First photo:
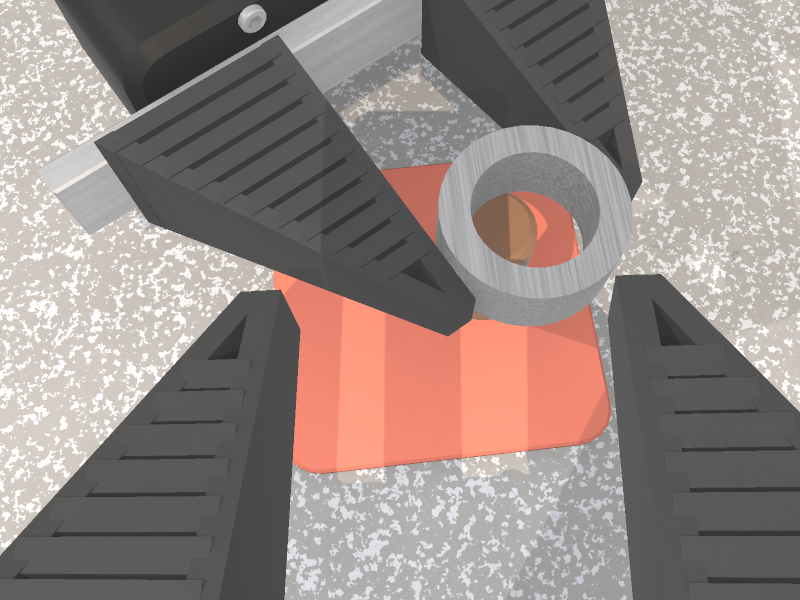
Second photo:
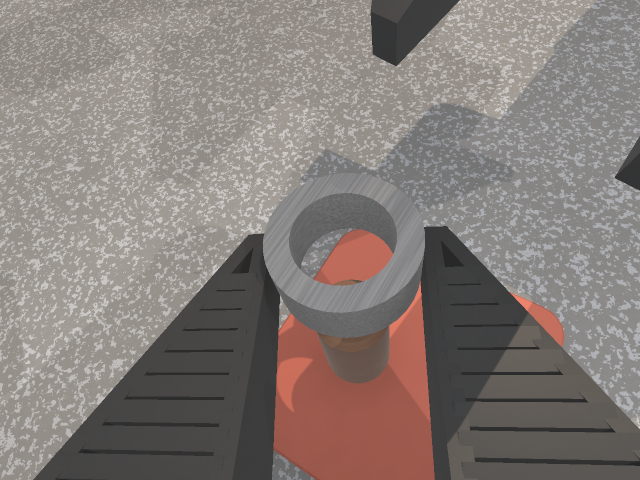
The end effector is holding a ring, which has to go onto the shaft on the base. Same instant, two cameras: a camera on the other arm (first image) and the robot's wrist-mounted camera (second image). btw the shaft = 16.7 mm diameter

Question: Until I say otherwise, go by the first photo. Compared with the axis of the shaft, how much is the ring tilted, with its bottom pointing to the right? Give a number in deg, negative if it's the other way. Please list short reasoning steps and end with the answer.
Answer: Bottom at (523, 243)
10 mm back along its center line: (532, 217)
If it were straight, that would be at (531, 217)
The difference has a component of 0.3 px to the right
At about 6.23 px/mm, that's 0.3 / 6.23 = 0.0 mm
Its top leans asin(0.0 / 10) = 0° that way
So: 0

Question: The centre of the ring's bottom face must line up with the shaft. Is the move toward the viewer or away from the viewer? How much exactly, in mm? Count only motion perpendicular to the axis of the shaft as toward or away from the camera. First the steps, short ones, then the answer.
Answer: The first photo: bottom at (523, 243), shaft at (492, 225)
The second photo: bottom at (347, 268), shaft at (350, 311)
Let g be the gap along the axis, d the offset away from the first photo's camera, and s the offset to the right in the first photo
s ≈ 6.1 mm
In the first photo it looks -2.0 mm out along the axis: 0.45 g + 0.89 d - 0.04 s = -2.0
In the second photo it looks 9.0 mm out along the axis: 0.38 g - 0.45 d + 0.81 s = 9.0
Solving: g = 5.2 mm, d = -4.6 mm
So: Away, 4.6 mm
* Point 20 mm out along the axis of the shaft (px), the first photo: (504, 170)
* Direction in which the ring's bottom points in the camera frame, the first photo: [0.01, 0.36, 0.93]
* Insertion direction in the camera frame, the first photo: [0.02, 0.36, 0.93]
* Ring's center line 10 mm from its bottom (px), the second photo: (343, 245)
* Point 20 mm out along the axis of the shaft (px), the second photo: (342, 269)
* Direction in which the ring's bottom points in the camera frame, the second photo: [0.13, 0.51, 0.85]
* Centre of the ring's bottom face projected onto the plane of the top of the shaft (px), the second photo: (349, 279)
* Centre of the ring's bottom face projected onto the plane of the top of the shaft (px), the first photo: (520, 255)
